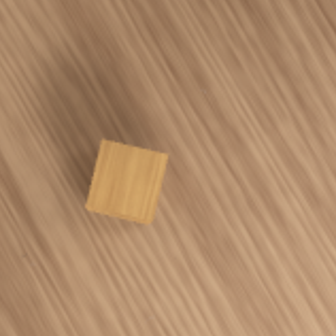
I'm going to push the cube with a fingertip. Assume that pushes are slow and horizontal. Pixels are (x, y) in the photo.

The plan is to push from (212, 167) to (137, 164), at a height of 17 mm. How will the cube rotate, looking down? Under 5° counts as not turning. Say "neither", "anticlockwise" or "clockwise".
anticlockwise
